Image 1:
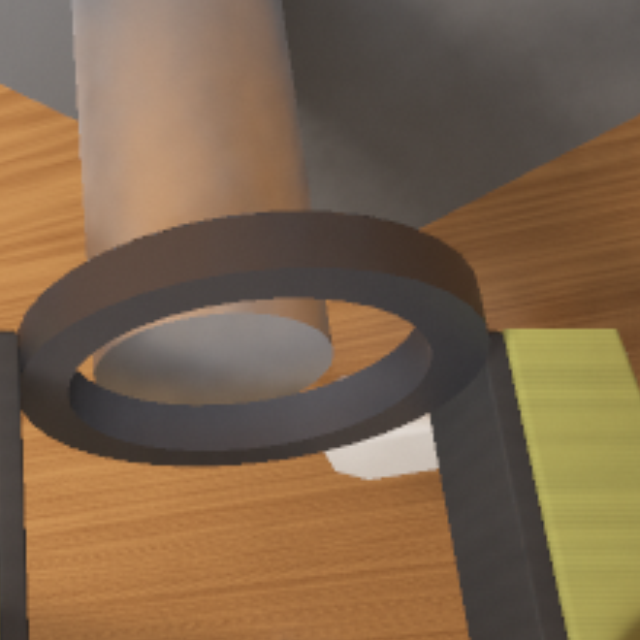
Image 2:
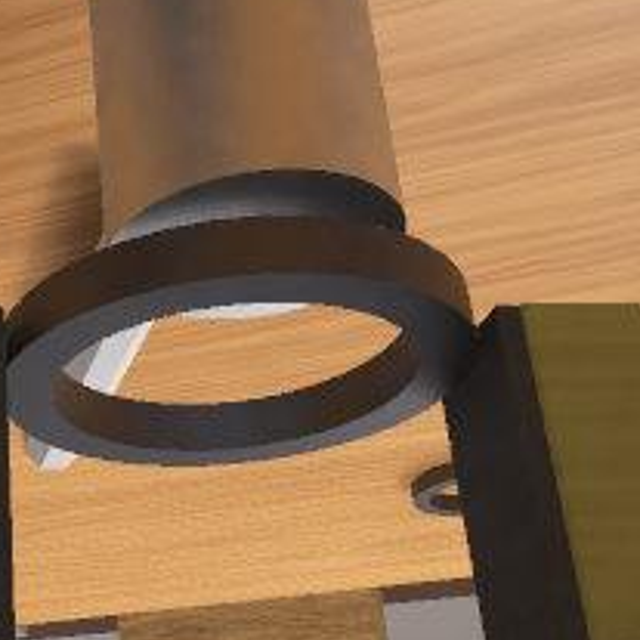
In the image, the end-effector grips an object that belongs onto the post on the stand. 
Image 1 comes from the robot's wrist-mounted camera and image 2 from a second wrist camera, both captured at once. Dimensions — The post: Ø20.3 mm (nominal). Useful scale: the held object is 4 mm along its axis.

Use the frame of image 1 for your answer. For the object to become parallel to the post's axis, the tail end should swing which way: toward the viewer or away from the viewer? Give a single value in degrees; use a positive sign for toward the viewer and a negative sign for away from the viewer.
0

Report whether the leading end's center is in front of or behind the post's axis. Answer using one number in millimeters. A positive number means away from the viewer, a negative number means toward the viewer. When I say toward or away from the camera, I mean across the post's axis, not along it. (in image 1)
-9.3

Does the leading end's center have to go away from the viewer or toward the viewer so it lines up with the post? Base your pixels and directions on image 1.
away

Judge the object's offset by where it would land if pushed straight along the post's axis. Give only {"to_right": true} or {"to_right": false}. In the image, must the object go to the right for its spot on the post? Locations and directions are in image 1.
{"to_right": false}

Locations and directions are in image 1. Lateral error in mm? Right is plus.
2.5 mm

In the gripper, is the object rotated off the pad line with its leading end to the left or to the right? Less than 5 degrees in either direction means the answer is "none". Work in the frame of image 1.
none

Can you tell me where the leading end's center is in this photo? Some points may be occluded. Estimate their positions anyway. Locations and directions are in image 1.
[238, 334]

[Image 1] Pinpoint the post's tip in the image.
[211, 369]

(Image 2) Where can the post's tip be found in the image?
[253, 252]

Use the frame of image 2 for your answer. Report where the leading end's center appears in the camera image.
[225, 334]

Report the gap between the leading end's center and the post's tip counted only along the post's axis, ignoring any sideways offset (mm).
1.6 mm

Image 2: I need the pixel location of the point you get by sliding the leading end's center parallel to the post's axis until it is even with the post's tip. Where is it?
[223, 315]

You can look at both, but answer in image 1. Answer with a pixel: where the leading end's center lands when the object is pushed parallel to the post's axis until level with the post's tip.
[236, 316]
